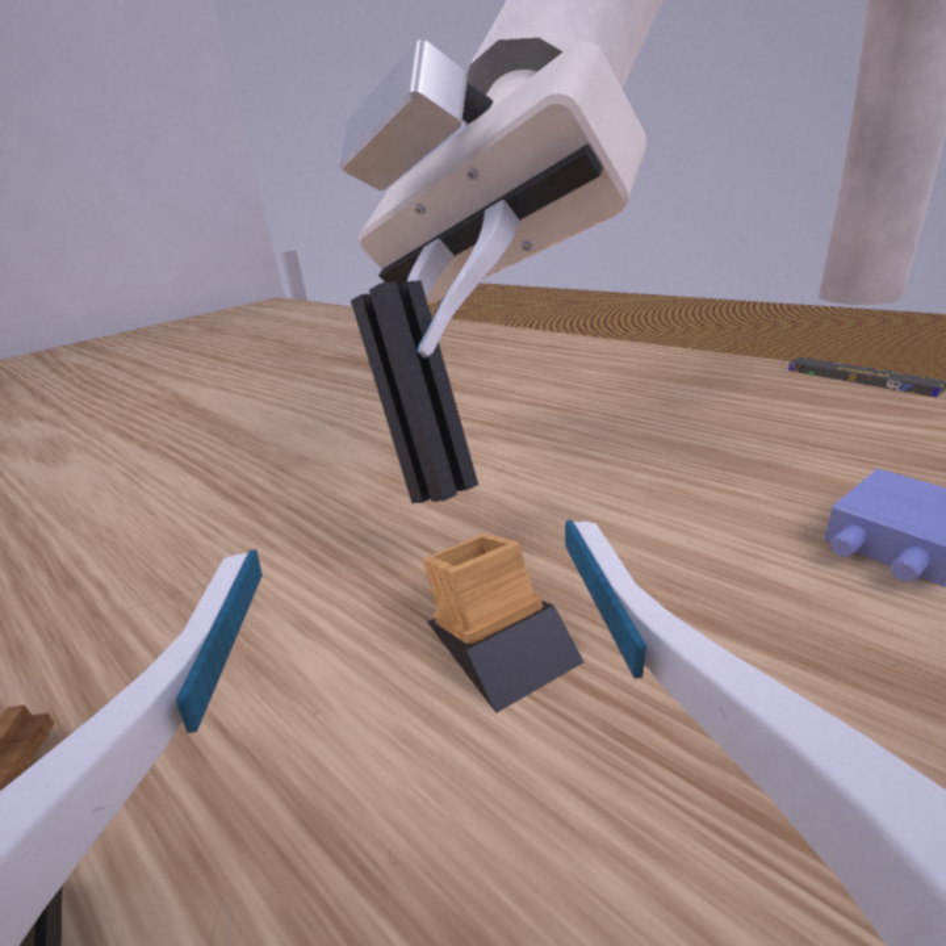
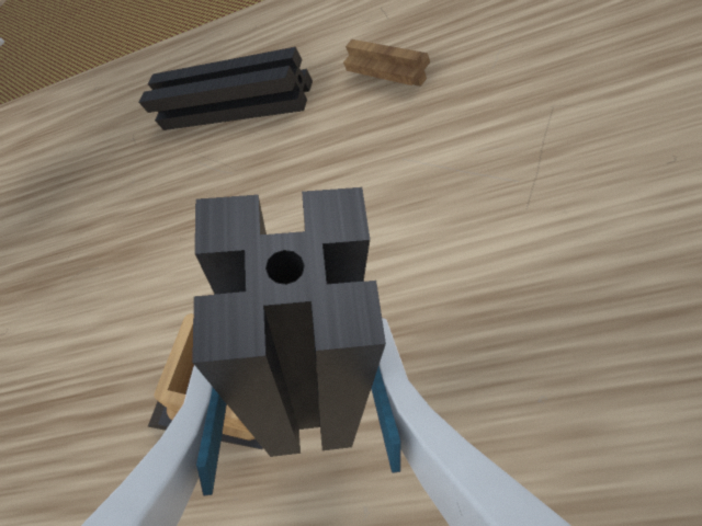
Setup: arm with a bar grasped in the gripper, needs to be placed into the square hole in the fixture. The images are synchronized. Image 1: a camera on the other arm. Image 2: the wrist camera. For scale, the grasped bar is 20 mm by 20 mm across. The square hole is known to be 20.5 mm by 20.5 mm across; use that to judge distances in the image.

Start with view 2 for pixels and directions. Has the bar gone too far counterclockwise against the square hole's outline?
Yes
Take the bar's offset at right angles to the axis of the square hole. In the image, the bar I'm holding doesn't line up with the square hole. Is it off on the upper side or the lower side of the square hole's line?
lower
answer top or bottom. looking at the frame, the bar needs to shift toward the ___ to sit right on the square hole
top
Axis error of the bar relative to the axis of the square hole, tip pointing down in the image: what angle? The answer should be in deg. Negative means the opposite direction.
0.0
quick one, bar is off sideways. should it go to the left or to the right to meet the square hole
to the left
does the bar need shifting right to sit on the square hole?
no
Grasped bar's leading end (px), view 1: (445, 494)
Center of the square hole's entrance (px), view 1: (469, 550)
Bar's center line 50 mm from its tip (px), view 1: (410, 373)
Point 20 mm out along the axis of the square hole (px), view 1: (453, 496)
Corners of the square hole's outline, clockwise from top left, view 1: (432, 557), (481, 536), (508, 543), (456, 566)
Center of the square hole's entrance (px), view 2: (213, 364)
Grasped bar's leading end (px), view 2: (308, 410)
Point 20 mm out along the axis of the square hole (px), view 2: (198, 342)
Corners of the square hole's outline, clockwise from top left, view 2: (192, 324), (257, 339), (236, 406), (167, 390)
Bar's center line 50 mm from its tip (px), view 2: (298, 352)
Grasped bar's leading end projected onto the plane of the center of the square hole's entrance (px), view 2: (310, 421)
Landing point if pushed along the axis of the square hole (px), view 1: (456, 531)
